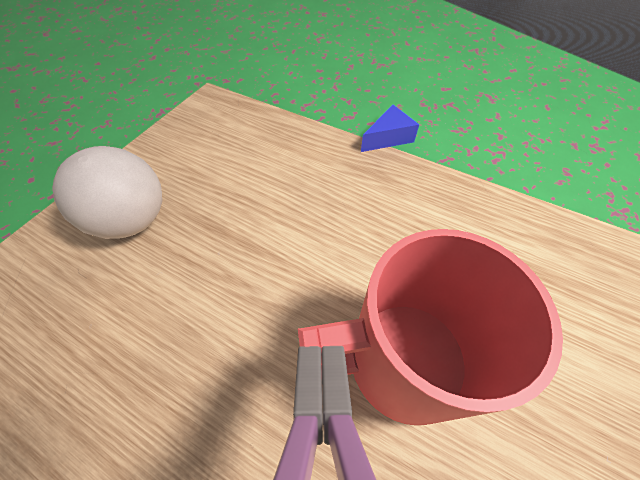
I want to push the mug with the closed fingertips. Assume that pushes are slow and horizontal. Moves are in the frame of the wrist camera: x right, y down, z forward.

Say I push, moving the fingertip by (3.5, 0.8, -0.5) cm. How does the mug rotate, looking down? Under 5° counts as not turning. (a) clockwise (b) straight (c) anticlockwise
c
